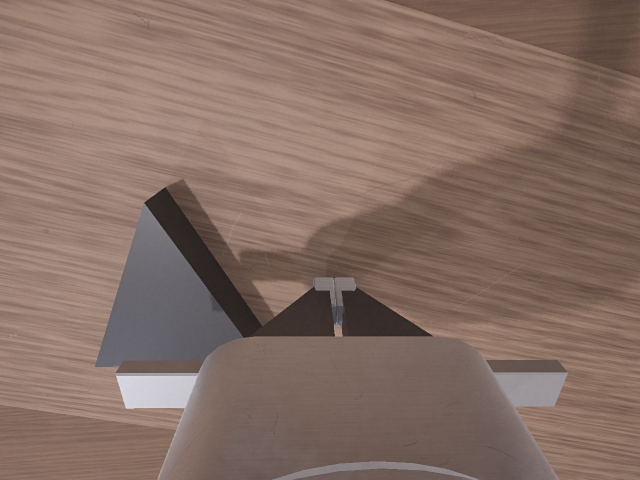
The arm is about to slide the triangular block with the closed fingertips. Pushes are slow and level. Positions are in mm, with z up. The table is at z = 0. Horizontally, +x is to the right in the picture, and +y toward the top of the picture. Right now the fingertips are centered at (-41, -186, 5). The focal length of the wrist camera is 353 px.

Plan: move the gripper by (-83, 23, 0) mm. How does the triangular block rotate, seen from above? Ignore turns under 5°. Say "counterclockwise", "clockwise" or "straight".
counterclockwise
